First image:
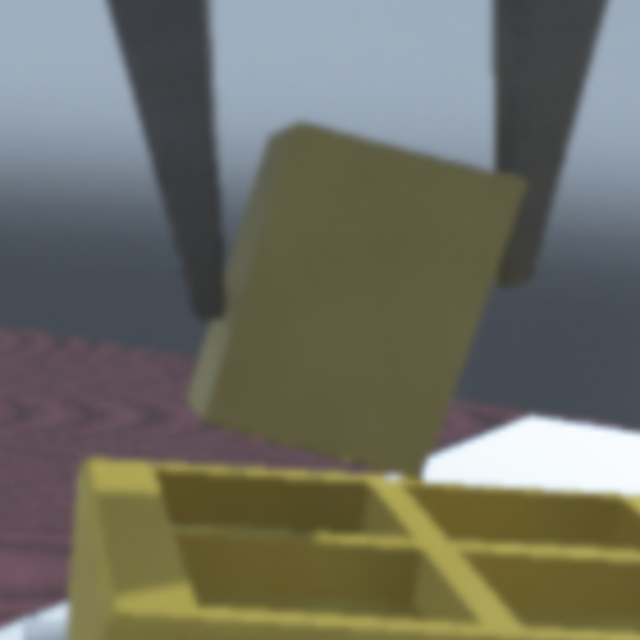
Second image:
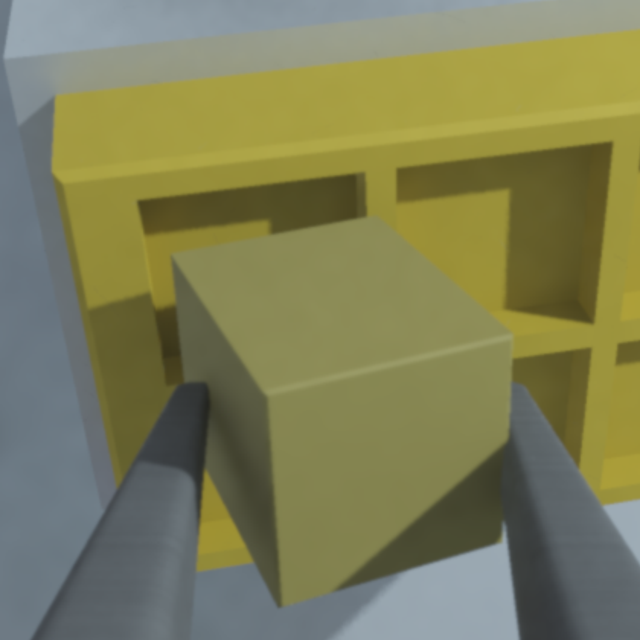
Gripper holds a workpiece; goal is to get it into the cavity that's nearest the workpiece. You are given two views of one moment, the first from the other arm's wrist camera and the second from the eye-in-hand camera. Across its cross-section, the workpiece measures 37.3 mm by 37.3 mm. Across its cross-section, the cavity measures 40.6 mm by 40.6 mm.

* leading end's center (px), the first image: (297, 440)
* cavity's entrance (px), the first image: (275, 501)
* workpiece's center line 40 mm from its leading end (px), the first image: (372, 209)
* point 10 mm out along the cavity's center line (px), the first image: (282, 446)
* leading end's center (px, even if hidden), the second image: (281, 328)
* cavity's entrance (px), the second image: (261, 283)
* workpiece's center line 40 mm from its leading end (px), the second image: (370, 443)
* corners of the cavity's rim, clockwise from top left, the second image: (136, 200), (365, 171), (371, 356), (166, 386)
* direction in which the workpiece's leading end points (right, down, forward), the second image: [-0.36, -0.43, 0.83]
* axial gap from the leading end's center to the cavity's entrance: 1.2 cm
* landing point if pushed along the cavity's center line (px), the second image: (272, 294)
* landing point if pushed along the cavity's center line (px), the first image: (288, 506)

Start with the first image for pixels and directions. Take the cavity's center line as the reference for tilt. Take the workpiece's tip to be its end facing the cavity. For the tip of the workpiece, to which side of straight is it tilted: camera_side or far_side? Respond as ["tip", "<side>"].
["tip", "camera_side"]

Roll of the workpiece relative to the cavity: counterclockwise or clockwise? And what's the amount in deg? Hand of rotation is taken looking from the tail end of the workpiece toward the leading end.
clockwise, 2.4 degrees

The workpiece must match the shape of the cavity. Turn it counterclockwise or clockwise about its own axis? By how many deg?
counterclockwise, 2.4 degrees

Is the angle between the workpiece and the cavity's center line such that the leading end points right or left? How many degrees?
left, 10.5 degrees

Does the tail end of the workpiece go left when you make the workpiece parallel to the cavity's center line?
yes

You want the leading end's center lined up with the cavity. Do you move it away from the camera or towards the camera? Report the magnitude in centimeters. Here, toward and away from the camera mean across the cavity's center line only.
away, 0.2 cm

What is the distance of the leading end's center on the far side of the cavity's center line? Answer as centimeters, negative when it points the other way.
-0.2

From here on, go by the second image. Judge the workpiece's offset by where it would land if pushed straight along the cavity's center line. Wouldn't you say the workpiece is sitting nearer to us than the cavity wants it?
No
